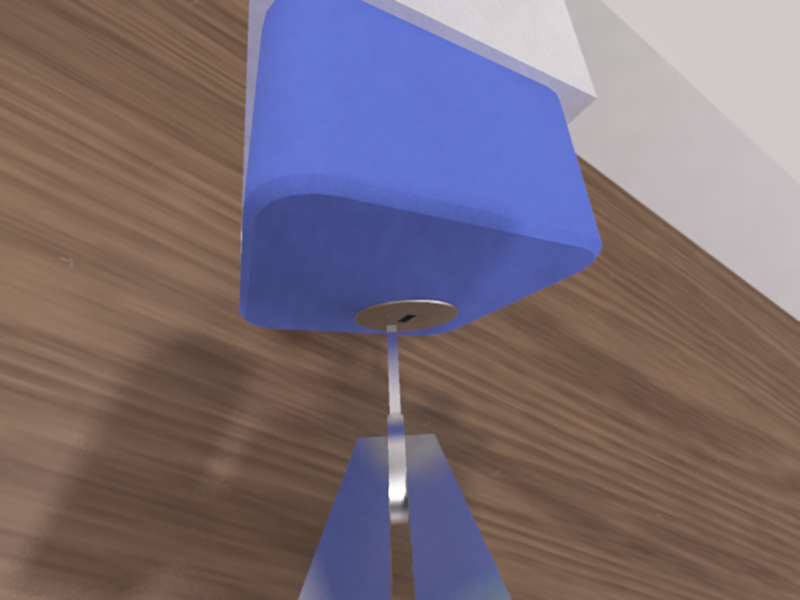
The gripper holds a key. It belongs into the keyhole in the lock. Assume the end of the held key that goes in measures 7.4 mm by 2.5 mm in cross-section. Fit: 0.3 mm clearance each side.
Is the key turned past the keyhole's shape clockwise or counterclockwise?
counterclockwise
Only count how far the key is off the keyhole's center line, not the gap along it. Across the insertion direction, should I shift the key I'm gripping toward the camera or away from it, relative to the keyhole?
I should shift it away from the camera.
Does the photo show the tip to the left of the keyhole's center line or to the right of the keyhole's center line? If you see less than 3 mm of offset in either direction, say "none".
left
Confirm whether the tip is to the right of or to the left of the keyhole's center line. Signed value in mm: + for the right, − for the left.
-4
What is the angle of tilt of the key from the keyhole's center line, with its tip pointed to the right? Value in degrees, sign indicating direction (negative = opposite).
1
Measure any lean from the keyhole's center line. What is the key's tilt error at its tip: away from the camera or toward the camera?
The tip is off by 7° away from the camera.
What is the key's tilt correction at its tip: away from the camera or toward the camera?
The tip needs 7° toward the camera.
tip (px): [391, 326]
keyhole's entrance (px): [406, 318]
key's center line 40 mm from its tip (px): [398, 490]
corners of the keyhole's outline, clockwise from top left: [396, 321], [407, 314], [417, 315], [405, 322]
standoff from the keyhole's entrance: 4 mm
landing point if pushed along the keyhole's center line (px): [391, 313]
